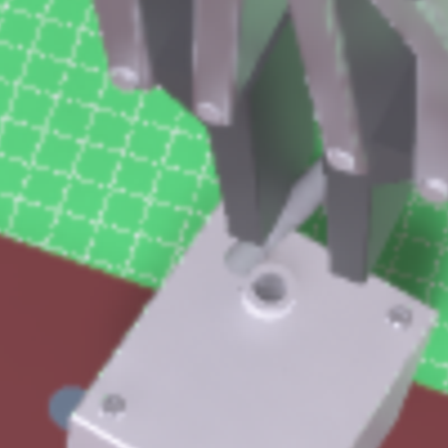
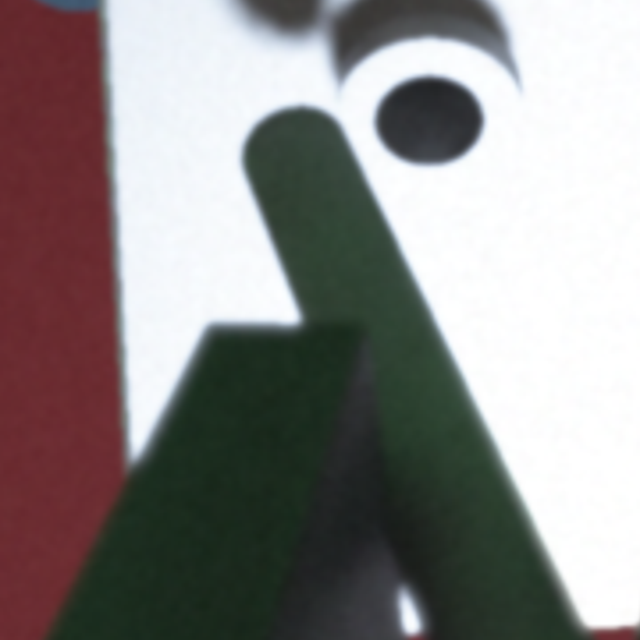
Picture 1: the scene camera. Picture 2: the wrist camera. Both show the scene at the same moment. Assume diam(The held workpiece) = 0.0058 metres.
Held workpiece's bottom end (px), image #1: (239, 261)
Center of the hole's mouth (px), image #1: (270, 287)
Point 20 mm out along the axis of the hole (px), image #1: (282, 237)
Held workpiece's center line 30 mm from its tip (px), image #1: (302, 198)
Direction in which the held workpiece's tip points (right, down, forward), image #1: [-0.28, 0.29, 0.92]
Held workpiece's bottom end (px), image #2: (294, 152)
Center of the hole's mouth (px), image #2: (429, 121)
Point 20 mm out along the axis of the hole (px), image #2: (419, 346)
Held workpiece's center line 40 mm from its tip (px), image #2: (501, 623)
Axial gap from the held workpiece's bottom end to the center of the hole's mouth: 3.1 mm
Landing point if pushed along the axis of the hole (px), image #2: (299, 121)
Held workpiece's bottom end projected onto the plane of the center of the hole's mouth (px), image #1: (237, 268)
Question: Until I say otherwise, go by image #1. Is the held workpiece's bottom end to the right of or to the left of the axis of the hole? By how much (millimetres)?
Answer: Left, 6.6 mm
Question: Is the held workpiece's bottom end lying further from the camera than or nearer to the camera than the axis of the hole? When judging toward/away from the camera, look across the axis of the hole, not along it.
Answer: Further
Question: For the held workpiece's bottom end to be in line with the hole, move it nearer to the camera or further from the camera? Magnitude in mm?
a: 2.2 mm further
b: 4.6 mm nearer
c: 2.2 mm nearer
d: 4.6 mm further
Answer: c
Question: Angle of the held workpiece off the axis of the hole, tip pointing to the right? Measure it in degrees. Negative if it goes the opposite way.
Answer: -16
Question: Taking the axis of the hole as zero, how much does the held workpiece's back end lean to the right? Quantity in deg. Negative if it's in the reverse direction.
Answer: 16
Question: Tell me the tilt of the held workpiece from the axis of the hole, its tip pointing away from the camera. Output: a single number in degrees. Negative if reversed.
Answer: 0
